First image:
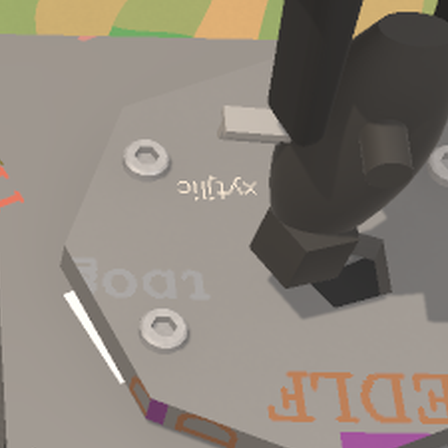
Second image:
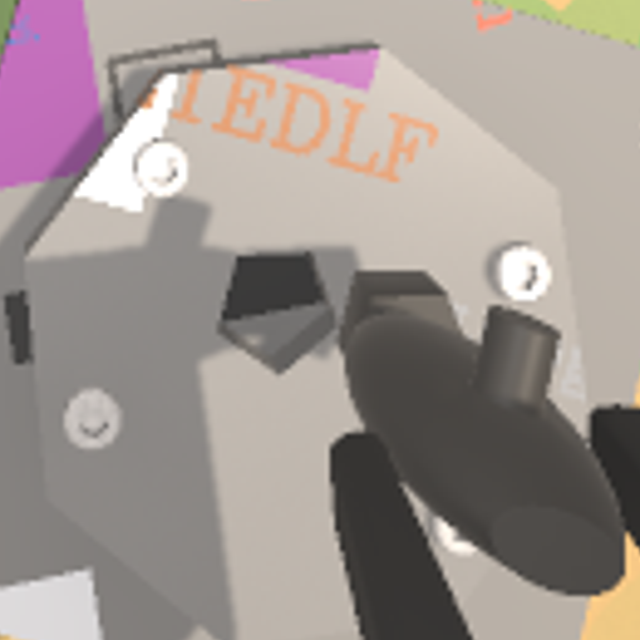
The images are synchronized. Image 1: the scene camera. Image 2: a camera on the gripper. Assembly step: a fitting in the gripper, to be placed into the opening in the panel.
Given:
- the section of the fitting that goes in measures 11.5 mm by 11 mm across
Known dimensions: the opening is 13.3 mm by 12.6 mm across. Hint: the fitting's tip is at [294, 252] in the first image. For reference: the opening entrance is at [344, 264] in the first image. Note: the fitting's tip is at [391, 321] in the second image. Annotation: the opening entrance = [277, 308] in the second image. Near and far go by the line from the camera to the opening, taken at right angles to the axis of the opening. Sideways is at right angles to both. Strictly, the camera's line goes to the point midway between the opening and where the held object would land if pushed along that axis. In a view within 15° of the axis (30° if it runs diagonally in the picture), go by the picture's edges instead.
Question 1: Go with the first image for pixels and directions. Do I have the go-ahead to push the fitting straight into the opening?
No. Swing the fitting's rear end 5.4° left, pivoting on its tip. Move the fitting 6.3 mm right and 7.6 mm away from the camera. Then push it straight in.
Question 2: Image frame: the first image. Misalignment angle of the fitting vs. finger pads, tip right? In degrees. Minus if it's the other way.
-1.6
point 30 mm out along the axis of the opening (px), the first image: [396, 126]
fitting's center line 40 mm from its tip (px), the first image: [396, 67]
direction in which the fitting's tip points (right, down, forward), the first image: [-0.12, 0.56, 0.82]
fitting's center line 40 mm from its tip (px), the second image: [520, 499]
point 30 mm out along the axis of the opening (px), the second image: [349, 438]
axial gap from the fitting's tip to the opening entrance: 9.5 mm
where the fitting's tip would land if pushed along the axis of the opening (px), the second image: [365, 288]
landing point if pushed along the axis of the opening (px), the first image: [280, 293]
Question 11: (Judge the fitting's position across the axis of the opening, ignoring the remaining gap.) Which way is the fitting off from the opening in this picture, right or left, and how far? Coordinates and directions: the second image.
Right, 9.7 mm
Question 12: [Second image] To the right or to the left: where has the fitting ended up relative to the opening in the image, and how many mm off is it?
To the right, 9.7 mm
